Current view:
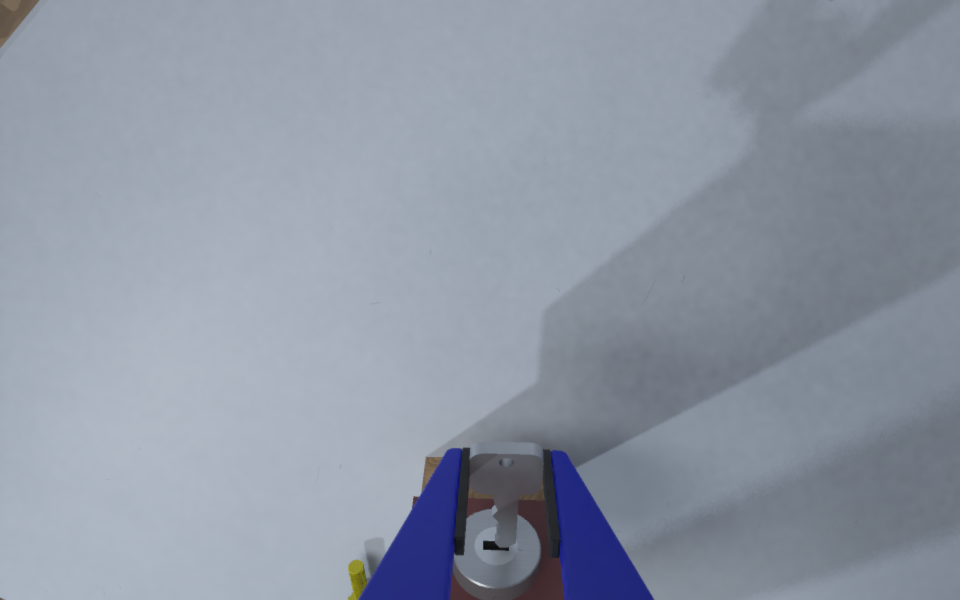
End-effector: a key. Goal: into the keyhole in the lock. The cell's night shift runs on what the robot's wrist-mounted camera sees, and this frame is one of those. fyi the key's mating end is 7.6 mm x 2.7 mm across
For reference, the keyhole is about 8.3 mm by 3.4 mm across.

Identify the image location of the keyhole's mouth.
[496, 545]
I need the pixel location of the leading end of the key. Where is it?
[503, 543]
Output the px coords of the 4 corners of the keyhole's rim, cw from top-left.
[483, 540], [509, 541], [509, 550], [482, 550]
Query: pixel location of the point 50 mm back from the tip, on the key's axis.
[506, 450]
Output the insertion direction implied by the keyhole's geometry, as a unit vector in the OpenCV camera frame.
[-0.01, 0.81, 0.59]
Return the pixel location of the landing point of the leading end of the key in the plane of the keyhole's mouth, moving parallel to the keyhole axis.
[503, 545]
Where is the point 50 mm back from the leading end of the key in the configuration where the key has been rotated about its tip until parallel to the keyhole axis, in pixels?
[509, 433]
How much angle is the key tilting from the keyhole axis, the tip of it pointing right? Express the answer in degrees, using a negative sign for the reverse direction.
1
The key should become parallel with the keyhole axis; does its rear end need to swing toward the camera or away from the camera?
Away
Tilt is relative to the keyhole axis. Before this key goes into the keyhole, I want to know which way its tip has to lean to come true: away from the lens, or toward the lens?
Toward the lens
